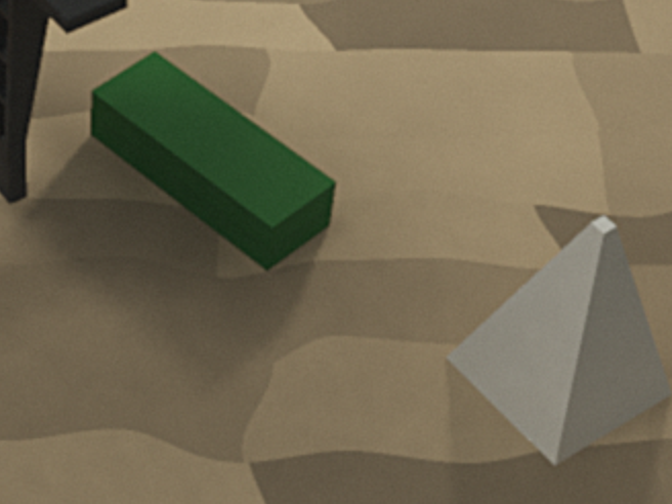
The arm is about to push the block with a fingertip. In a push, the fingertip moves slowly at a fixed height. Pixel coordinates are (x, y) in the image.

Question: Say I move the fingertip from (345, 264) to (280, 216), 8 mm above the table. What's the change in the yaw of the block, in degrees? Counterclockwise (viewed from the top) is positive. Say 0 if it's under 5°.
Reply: 0
